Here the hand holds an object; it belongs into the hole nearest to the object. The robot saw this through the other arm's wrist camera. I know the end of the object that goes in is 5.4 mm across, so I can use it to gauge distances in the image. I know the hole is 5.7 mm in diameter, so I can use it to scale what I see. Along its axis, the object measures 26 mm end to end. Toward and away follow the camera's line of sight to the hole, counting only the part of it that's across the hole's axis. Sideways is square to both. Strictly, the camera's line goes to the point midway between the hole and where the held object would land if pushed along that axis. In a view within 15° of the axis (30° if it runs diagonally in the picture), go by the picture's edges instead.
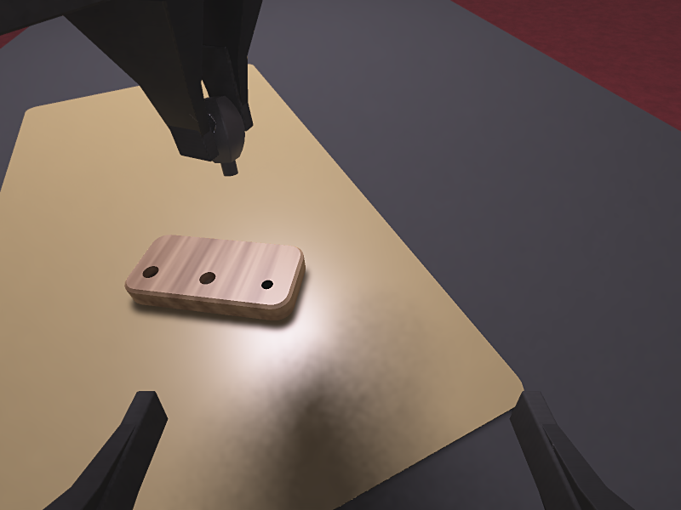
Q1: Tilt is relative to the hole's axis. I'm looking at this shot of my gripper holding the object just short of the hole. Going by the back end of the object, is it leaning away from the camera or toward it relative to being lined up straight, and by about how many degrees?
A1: Away from the camera, 17°
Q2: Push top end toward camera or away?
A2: toward
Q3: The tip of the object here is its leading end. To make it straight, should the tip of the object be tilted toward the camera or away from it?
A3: The tip should be tilted 17° away from the camera.
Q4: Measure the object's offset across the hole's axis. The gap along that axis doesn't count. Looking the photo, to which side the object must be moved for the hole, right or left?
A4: Right
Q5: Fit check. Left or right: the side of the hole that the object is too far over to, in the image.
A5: Left
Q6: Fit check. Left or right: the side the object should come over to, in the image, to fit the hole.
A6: Right
